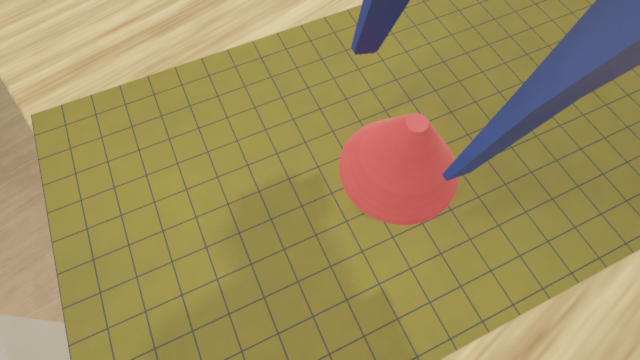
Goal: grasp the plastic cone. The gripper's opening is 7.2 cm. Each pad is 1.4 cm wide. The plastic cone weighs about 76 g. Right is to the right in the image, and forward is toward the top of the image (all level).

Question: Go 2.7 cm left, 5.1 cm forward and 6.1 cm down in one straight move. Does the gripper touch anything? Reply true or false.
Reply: true
